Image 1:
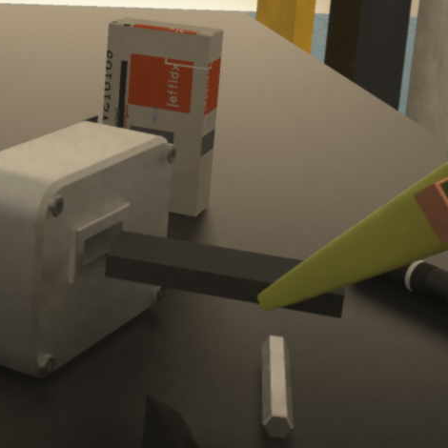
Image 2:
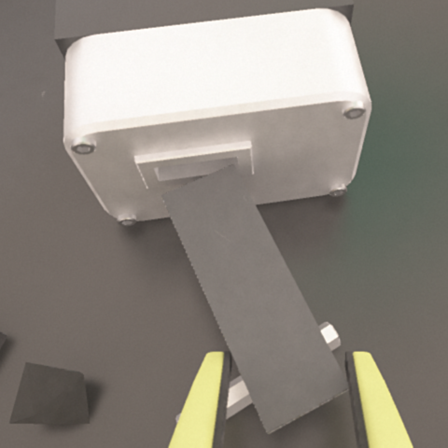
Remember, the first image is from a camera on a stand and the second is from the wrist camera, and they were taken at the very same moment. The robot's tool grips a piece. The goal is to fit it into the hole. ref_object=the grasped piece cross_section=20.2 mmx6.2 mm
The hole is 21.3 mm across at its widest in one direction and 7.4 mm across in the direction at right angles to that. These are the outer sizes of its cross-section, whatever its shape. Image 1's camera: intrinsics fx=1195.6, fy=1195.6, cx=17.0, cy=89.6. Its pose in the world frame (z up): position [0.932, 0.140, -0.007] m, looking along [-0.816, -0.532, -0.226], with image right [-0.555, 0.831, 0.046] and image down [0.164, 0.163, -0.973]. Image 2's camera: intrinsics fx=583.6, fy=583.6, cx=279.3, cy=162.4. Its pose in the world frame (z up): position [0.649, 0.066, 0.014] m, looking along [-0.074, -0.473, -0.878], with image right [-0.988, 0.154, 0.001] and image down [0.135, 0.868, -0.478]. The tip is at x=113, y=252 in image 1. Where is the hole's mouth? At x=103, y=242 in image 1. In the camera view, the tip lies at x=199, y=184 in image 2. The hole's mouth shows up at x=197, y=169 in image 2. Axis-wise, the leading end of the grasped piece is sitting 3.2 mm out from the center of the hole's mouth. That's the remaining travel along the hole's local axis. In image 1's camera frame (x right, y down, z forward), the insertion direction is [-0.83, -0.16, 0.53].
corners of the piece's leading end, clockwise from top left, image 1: x=121, y=230, x=119, y=251, x=104, y=276, x=106, y=254
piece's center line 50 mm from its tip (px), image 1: x=300, y=284
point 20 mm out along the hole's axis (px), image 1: x=169, y=260
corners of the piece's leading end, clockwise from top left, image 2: x=160, y=194, x=233, y=163, x=235, y=173, x=164, y=204
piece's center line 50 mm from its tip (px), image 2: x=285, y=363
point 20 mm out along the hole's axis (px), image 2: x=204, y=240
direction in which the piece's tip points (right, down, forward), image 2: [-0.45, -0.80, 0.40]
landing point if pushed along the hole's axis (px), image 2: x=197, y=173
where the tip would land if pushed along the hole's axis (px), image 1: x=102, y=250

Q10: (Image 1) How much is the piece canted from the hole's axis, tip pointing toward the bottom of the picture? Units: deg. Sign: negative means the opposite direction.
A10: 5

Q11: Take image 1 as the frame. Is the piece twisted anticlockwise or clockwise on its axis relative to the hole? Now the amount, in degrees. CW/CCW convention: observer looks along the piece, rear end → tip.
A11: 0°

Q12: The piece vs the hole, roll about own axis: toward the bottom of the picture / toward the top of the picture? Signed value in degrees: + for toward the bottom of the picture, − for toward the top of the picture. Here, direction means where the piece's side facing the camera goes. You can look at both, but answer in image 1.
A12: 0

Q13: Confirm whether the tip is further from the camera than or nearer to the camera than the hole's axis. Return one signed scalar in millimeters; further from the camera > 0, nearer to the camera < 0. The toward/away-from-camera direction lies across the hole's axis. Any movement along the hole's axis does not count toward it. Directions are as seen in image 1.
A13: 0.7

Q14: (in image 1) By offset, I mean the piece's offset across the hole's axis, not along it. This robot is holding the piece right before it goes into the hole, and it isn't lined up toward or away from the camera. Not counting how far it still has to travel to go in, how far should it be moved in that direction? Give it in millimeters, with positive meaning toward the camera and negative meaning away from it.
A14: +0.7 mm

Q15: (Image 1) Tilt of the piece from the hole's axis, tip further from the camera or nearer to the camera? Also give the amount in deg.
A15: nearer, 17°

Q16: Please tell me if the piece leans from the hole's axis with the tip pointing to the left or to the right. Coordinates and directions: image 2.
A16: left

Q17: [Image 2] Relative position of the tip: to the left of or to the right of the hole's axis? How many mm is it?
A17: 0.0 mm
